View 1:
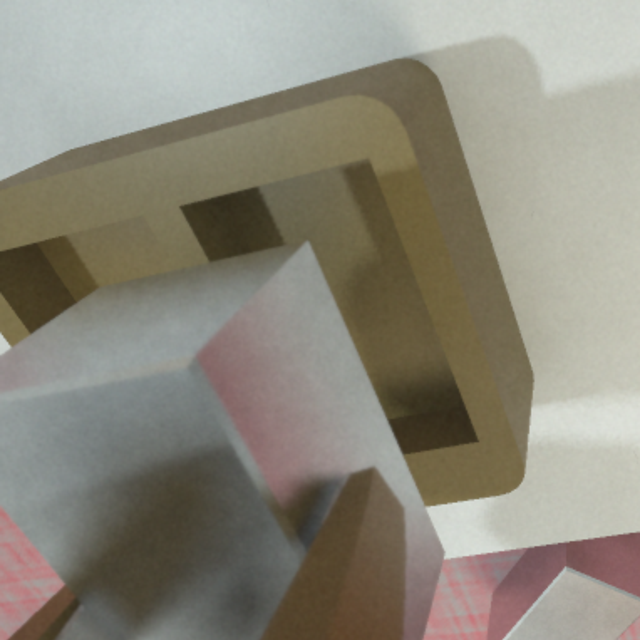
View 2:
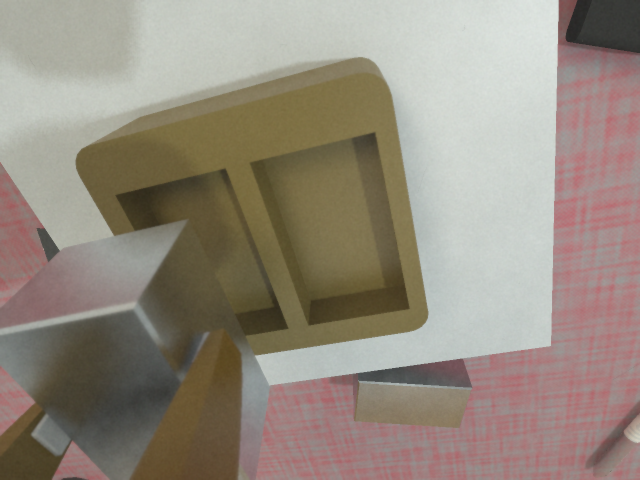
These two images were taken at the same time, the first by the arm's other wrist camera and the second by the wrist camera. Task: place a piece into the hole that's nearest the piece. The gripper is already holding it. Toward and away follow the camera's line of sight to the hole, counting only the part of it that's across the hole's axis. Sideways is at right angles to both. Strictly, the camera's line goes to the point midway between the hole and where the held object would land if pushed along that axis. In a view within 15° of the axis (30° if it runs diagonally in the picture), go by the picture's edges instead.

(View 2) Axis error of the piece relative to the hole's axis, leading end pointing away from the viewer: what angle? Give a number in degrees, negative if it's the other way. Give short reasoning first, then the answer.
If it were straight, the piece would be seen about 46° from end-on
It's seen about 47° from end-on
Its rear end leans 47 - 46 = 1° away from the viewer, so its leading end points toward the viewer
Answer: -1
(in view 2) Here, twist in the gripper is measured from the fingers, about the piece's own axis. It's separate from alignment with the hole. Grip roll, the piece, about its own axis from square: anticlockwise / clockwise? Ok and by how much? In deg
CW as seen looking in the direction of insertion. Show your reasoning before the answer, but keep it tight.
Across its leading end, its midline runs from (127, 332) to (232, 312)
Square in the fingers, that would run from (132, 338) to (229, 306)
So it's rolled about 8° clockwise
Answer: 8° clockwise
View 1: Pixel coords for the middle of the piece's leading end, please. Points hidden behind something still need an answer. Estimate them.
(291, 429)
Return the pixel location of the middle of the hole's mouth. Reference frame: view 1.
(342, 334)
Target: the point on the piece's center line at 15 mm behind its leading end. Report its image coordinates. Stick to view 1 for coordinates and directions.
(244, 502)
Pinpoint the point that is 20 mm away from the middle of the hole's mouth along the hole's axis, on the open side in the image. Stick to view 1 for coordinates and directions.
(303, 402)
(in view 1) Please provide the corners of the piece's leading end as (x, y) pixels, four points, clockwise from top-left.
(111, 288), (307, 244), (440, 546), (279, 566)
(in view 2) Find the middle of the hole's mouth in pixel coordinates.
(209, 267)
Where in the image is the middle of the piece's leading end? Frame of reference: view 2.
(179, 323)
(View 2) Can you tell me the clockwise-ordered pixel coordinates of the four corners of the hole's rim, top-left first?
(115, 195), (225, 168), (288, 328), (197, 343)
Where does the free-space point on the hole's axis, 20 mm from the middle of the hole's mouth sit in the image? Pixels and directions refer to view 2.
(187, 309)
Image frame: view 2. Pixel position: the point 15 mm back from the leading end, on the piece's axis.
(157, 370)
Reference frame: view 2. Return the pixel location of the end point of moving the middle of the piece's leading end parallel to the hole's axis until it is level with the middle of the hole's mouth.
(208, 266)
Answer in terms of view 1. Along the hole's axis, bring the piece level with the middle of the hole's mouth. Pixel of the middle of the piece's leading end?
(343, 337)
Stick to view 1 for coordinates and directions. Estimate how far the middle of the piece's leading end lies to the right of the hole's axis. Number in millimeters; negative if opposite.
0.4
